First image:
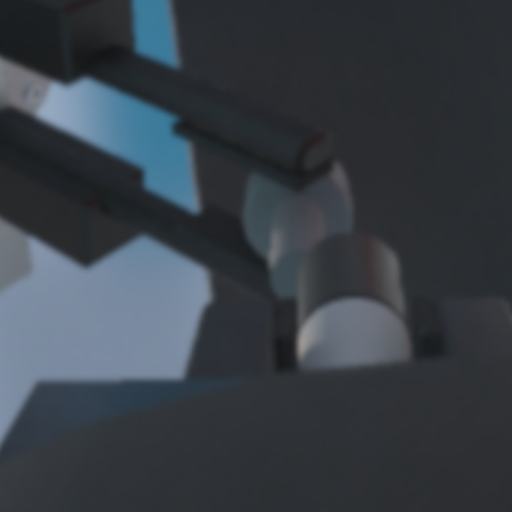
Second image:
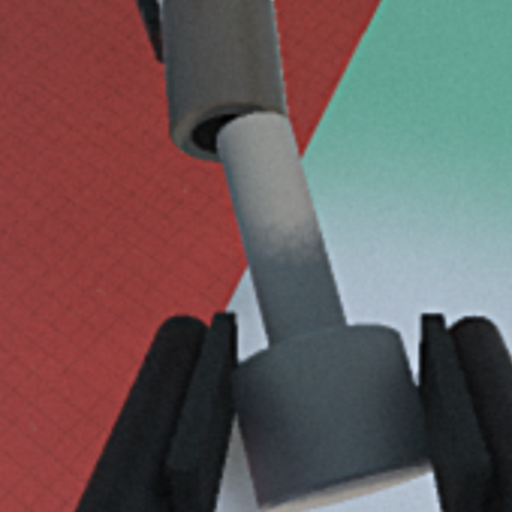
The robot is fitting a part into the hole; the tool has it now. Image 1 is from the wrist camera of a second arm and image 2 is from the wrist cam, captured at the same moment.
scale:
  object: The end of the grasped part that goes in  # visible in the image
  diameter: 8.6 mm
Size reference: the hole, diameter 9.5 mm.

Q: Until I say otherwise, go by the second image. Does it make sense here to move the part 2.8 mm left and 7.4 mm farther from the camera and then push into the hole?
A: No. Swing the part's rear end 8 deg left, pivoting on its tip. Then make that move, and guide it straight in.
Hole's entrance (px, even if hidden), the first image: (349, 274)
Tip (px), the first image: (298, 277)
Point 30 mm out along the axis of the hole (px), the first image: (342, 186)
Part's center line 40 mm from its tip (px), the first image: (298, 195)
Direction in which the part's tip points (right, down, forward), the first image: [-0.04, 0.46, -0.89]
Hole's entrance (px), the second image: (230, 135)
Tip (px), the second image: (253, 134)
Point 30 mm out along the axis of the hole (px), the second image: (254, 371)
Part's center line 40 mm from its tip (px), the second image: (347, 478)
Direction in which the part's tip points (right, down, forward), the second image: [-0.26, -0.93, 0.27]
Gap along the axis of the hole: 4.4 mm
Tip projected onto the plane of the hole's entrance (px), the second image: (250, 100)
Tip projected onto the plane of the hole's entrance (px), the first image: (298, 291)
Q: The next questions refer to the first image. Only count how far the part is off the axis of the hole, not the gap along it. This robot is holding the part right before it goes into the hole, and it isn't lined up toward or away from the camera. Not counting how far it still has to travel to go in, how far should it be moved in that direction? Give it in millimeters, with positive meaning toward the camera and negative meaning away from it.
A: +2.6 mm
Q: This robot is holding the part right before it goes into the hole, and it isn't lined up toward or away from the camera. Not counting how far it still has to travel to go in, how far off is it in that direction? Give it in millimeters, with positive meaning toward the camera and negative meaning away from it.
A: -2.6 mm
